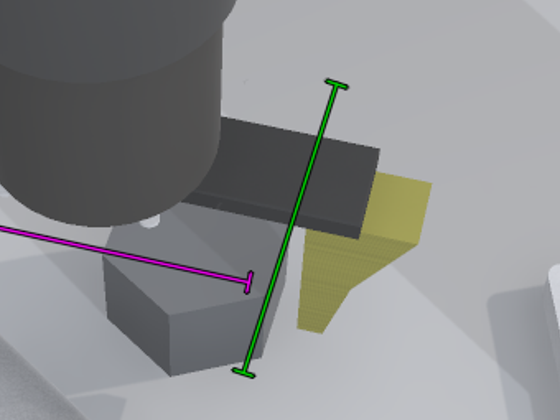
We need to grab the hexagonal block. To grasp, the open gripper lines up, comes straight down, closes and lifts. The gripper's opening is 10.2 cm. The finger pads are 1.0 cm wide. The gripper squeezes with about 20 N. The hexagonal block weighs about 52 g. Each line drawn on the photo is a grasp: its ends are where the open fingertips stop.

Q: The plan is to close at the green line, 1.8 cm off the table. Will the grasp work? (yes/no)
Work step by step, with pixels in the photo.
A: Open fingertips: (243, 373) and (336, 84)
Way in: clear.
The fingers overlap it by 1.5 cm from their tips.
They meet a corner or a slope.
That's too steep for friction to hold.
Answer: no
